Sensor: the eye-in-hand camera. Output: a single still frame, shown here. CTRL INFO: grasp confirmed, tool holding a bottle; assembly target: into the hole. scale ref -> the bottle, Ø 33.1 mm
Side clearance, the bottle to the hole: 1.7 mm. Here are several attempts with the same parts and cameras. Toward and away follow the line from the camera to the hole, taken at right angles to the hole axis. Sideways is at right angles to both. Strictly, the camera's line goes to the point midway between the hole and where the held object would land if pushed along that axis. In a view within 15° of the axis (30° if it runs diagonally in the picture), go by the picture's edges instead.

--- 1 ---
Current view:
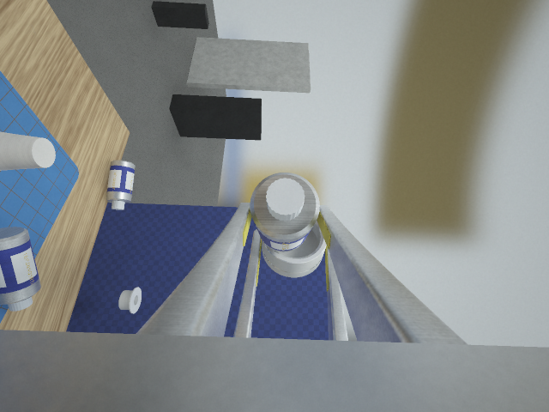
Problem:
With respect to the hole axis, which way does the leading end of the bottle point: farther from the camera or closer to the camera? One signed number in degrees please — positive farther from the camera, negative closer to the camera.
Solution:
+22
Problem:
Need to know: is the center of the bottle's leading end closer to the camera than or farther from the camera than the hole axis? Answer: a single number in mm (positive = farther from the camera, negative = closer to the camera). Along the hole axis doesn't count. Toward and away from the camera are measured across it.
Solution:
-1
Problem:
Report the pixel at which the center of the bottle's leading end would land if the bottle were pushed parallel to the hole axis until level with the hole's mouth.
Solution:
(282, 232)

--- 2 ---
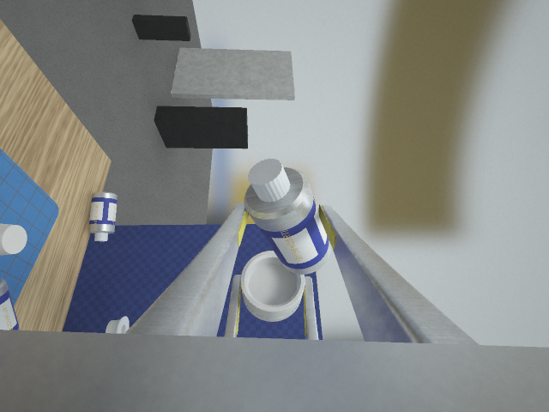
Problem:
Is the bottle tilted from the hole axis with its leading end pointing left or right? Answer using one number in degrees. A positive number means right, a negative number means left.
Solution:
+21
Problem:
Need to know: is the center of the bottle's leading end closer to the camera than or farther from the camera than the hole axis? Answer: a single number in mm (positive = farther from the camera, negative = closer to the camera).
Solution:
+7
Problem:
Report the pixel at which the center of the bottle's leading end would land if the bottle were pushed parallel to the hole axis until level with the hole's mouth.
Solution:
(300, 273)

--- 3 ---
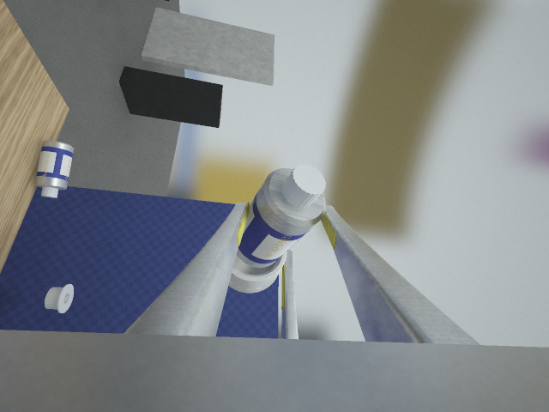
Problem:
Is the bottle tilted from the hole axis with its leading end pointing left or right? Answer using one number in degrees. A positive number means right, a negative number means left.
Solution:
-11
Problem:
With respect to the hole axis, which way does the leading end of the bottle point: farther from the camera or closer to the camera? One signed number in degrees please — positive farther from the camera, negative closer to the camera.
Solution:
0
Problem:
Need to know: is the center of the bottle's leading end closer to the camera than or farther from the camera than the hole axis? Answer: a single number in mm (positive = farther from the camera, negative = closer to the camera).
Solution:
-1
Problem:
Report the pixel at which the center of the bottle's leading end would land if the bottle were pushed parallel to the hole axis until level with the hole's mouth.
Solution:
(254, 249)

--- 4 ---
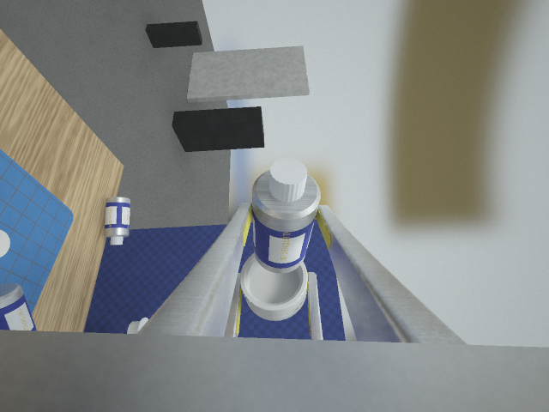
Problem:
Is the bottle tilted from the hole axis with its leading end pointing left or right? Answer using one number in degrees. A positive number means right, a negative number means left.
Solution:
-6
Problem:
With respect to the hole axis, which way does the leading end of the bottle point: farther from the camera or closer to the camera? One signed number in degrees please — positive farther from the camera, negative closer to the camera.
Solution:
+1
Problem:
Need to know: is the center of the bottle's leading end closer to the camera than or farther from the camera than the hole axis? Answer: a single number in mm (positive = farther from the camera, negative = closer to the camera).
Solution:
+8
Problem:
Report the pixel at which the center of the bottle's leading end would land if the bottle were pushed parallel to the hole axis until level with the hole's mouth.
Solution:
(281, 263)

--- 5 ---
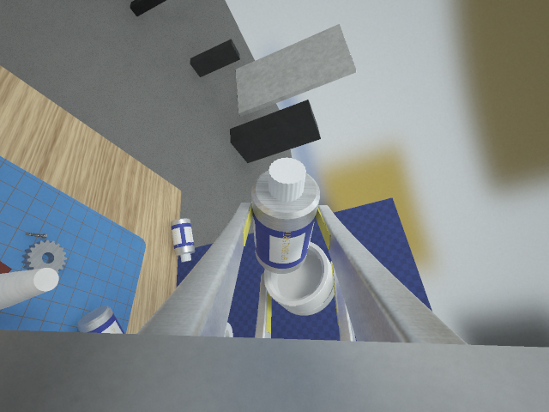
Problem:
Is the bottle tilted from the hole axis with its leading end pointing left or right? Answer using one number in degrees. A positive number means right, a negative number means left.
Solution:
-21
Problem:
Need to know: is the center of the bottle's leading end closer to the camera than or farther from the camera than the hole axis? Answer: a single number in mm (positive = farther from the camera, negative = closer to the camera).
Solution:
+8
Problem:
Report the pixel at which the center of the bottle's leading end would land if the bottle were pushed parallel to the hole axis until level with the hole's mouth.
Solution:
(289, 261)

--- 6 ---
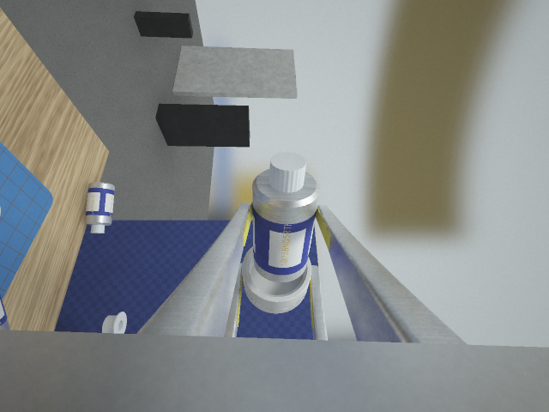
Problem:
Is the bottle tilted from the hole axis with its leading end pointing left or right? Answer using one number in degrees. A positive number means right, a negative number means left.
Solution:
0
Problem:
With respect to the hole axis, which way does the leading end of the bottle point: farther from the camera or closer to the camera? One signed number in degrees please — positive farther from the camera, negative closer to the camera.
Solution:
-11
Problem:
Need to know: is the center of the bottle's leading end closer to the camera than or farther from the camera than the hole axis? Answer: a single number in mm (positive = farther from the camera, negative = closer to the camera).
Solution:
-2
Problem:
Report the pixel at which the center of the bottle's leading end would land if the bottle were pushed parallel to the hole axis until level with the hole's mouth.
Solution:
(279, 269)

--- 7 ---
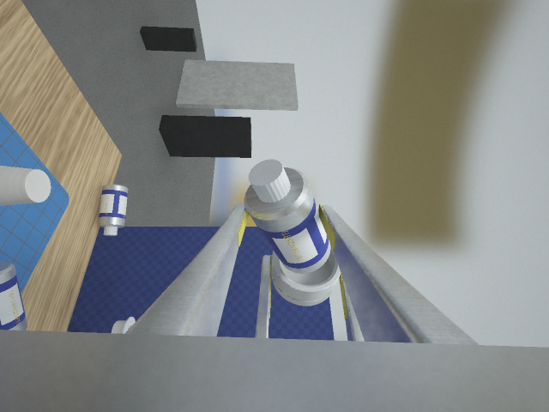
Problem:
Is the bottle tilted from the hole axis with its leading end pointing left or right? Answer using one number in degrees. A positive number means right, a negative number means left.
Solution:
+19
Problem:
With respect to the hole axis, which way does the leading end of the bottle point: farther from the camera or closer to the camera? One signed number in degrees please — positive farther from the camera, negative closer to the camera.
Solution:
+6
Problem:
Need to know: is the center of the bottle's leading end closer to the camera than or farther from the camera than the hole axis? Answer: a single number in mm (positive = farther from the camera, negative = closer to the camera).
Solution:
0
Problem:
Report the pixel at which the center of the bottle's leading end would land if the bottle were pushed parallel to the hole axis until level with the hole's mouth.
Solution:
(304, 256)

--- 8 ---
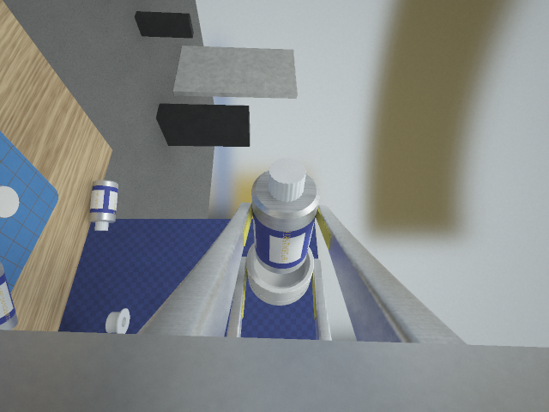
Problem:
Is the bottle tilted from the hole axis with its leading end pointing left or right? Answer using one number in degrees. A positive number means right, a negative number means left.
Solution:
0
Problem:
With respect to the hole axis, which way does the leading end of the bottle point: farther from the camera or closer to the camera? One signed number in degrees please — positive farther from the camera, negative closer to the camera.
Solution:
0
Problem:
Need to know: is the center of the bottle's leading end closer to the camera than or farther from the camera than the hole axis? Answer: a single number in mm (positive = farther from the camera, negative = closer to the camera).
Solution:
0
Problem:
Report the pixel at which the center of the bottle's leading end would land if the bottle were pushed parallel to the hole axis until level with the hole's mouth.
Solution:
(280, 259)
